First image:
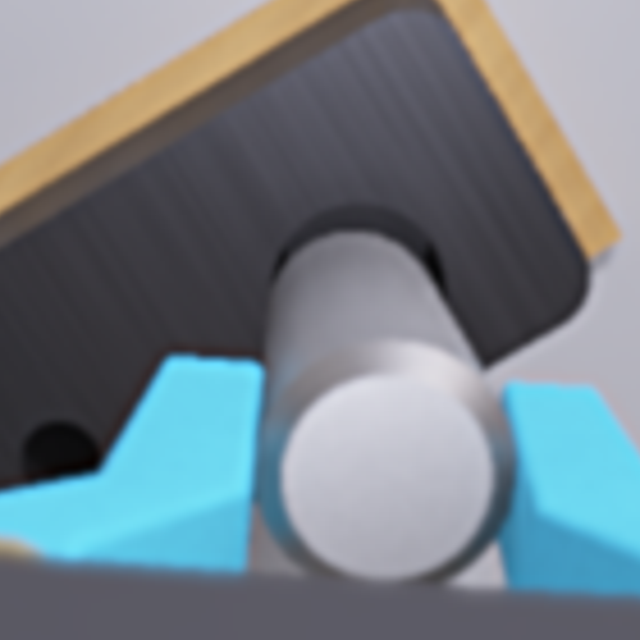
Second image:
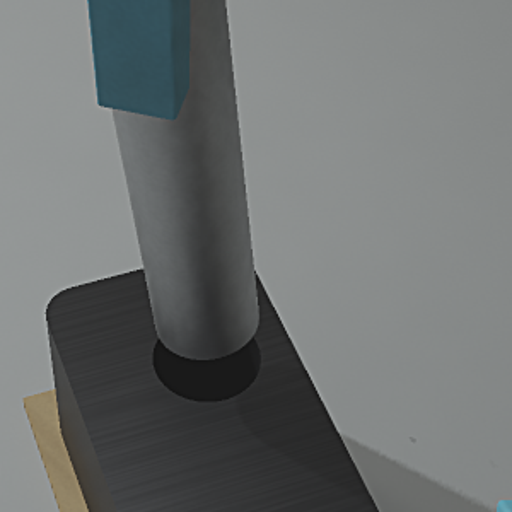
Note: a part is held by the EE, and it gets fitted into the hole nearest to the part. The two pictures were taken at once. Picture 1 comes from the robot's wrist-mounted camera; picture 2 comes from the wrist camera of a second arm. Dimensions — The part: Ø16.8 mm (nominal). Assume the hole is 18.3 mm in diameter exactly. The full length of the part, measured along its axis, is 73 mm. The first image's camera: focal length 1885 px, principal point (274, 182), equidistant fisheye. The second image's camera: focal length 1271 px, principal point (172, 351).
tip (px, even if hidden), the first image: (352, 314)
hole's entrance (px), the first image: (359, 288)
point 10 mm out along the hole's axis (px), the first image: (360, 313)
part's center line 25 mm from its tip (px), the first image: (360, 354)
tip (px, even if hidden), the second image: (208, 327)
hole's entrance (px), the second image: (206, 357)
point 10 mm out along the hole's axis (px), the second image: (208, 320)
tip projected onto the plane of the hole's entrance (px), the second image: (207, 361)
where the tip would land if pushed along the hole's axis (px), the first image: (351, 290)
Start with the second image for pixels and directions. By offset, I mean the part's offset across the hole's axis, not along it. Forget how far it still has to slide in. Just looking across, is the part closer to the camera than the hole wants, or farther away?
closer
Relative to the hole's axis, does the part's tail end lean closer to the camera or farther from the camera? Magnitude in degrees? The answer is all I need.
2° farther
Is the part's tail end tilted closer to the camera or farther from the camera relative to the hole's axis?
farther
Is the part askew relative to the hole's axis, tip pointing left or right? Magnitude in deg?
7° right
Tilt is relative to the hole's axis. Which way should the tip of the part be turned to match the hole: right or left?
Left
